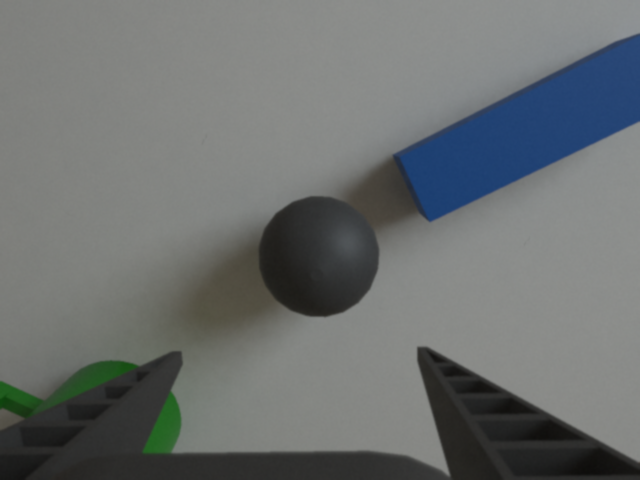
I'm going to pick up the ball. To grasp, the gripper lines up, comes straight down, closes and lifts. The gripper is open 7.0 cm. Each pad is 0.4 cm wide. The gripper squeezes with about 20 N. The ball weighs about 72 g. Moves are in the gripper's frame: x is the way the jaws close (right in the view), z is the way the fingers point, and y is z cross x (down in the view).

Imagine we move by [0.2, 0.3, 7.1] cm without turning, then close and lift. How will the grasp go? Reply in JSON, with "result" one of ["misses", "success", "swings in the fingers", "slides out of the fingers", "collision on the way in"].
{"result": "slides out of the fingers"}

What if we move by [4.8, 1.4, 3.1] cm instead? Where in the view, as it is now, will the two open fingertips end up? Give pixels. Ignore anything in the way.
[340, 348] and [530, 344]

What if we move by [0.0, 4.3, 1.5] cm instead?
[208, 448] and [406, 446]

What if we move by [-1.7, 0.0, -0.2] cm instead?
[123, 361] and [359, 356]

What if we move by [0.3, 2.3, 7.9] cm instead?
[246, 320] and [391, 317]

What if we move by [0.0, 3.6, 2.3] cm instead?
[213, 415] and [402, 412]

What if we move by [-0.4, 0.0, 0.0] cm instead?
[169, 357] and [403, 353]

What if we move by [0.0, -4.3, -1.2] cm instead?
[149, 224] and [429, 216]
